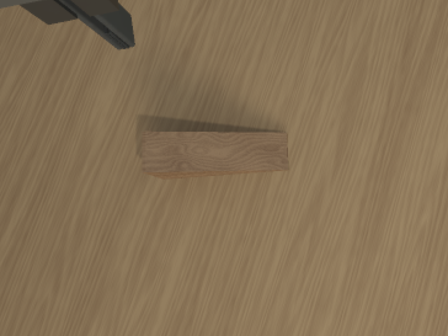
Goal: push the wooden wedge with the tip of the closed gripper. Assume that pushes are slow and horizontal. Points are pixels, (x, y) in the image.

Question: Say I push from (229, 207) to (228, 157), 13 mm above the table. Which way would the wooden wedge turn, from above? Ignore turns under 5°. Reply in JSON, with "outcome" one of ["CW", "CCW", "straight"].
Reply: {"outcome": "CCW"}
